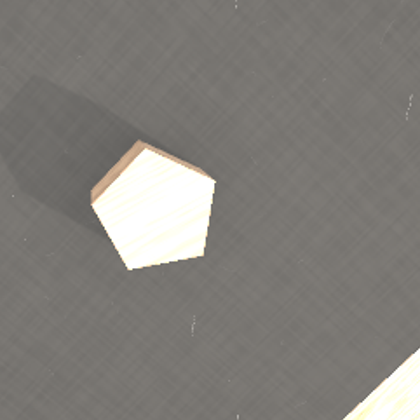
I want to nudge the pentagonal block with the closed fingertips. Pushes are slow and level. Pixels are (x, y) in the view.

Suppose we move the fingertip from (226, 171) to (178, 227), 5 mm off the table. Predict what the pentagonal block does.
It slides, and turns clockwise by about 25° (seen from above).
